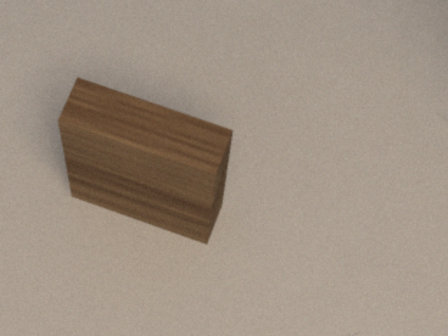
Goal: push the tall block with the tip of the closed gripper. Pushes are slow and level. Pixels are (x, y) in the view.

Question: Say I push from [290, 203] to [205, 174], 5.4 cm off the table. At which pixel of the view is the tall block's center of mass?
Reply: [146, 165]

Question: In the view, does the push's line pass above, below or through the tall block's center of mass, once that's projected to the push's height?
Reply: Through it

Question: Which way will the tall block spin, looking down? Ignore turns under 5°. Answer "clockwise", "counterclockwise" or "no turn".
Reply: no turn
